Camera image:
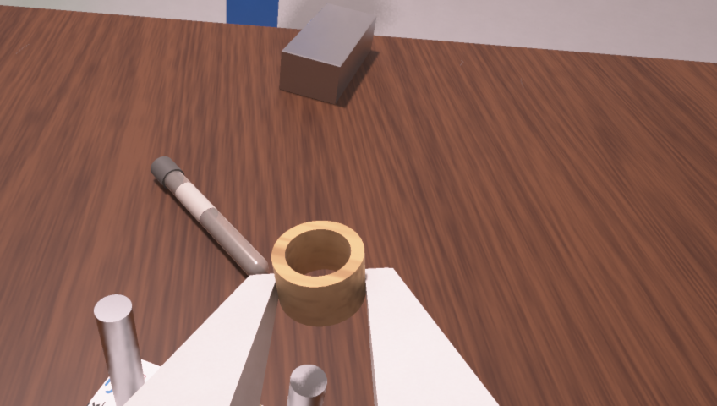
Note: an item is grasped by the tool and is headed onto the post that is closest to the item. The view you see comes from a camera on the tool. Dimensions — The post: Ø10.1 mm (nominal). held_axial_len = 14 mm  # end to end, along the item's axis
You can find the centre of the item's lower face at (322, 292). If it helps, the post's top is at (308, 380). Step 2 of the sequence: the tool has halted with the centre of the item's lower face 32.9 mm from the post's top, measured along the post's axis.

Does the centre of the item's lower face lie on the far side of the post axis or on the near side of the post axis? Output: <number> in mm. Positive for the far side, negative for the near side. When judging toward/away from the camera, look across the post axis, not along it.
3.2
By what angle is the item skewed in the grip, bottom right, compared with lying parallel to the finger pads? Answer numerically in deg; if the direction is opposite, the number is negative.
0
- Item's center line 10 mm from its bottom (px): (319, 263)
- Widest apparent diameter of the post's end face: 37 px
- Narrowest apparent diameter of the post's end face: 33 px
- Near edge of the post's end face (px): (306, 397)
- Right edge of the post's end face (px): (327, 383)
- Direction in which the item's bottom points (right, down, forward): [0.03, 0.76, 0.65]
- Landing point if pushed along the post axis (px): (309, 370)
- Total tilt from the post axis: 10°
